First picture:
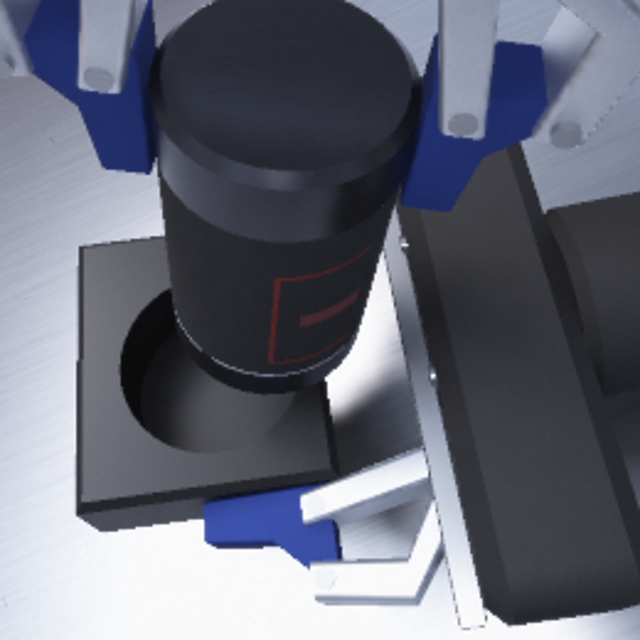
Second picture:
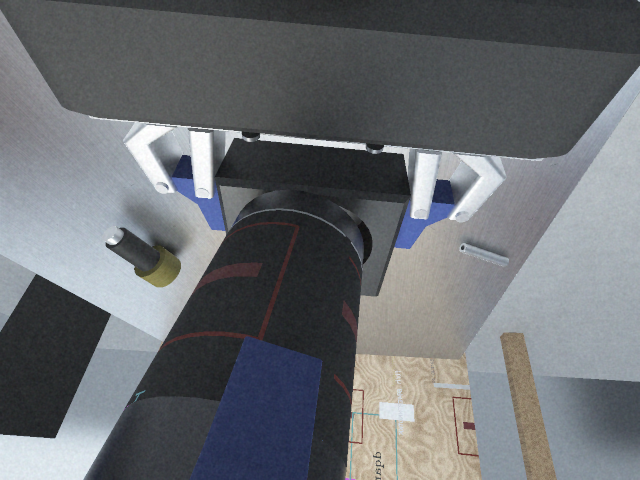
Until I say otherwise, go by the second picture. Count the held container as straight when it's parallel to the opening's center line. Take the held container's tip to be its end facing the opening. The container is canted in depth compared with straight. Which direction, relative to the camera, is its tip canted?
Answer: Away from the camera
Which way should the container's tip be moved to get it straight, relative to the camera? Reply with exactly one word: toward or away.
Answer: toward
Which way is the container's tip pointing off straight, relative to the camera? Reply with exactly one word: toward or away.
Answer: away
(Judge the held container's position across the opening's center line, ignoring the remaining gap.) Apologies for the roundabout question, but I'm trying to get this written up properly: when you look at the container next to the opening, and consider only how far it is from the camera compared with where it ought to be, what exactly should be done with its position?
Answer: Move it farther from the camera
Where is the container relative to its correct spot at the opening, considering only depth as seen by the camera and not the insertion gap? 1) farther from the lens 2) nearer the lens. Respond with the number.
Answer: 2
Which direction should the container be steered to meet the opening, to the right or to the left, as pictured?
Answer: It should be steered to the right.
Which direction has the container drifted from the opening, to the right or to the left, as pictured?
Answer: It has drifted to the left.
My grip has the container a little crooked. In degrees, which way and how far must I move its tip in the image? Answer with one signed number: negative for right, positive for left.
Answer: 5°
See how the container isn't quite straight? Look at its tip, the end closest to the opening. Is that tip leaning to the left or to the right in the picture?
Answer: Right
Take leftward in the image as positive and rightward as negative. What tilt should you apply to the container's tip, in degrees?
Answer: 5°
